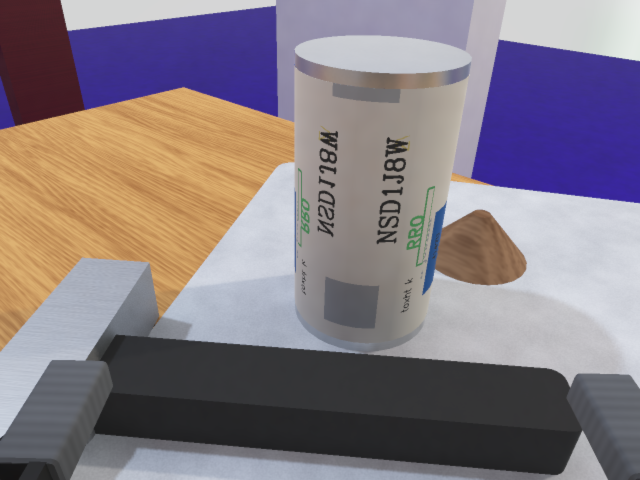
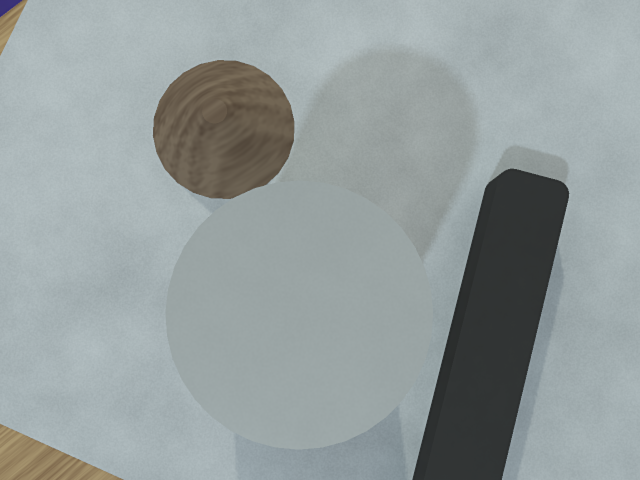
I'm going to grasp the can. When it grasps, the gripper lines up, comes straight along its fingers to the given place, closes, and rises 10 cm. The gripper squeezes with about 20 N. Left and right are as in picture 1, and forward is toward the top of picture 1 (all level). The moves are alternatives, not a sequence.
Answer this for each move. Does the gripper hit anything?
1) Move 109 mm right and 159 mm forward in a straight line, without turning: Yes.
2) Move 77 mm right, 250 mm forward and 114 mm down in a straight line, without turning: Yes.
